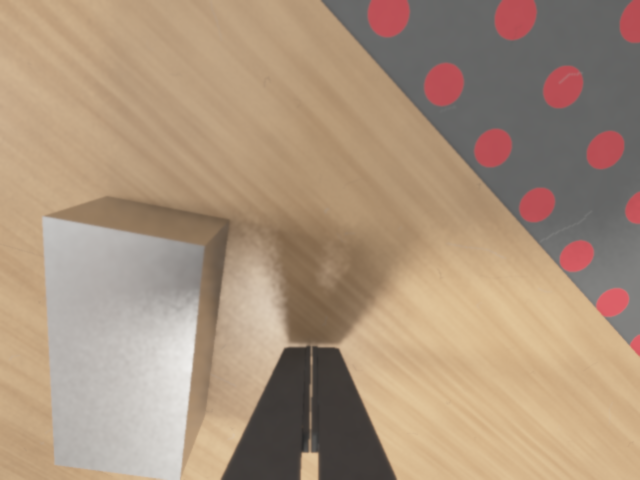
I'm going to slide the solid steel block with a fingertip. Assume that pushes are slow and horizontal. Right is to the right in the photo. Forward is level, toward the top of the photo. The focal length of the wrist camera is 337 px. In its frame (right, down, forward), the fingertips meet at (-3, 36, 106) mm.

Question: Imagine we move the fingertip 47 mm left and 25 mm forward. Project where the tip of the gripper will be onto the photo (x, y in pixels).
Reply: (148, 281)

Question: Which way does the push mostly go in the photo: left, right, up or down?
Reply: left

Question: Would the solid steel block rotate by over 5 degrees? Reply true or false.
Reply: true

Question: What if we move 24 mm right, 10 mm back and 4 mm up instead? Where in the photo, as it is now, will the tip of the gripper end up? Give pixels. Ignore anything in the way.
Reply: (389, 387)

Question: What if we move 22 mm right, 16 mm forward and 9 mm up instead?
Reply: (390, 323)

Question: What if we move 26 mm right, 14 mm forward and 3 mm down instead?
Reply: (395, 309)

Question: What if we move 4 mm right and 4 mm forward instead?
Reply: (325, 343)
